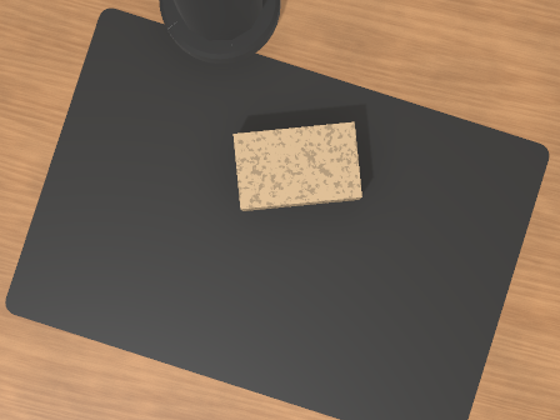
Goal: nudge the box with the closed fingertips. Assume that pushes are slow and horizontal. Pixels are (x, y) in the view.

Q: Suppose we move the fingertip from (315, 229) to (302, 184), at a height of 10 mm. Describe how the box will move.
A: It slides along with almost no turn.
